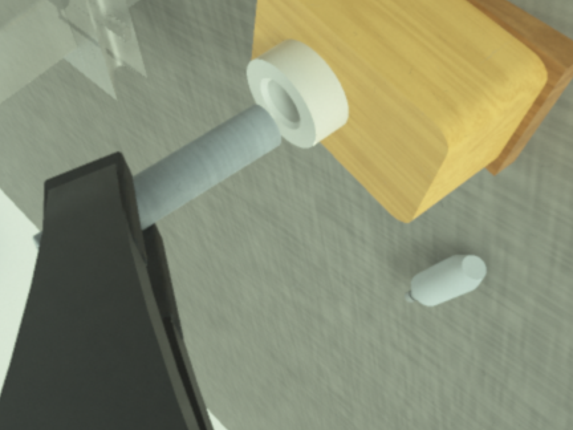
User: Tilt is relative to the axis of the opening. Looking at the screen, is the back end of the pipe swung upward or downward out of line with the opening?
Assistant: upward

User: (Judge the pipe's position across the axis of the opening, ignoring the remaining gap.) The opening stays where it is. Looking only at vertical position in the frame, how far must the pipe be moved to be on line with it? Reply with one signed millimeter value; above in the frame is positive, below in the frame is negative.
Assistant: +2 mm

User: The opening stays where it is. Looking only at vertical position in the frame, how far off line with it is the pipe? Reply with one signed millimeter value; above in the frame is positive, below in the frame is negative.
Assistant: -2 mm

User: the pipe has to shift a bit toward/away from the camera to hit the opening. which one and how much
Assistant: away, 6 mm

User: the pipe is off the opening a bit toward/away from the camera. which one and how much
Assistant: toward, 6 mm

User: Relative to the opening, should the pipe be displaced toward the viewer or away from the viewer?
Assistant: Away from the viewer
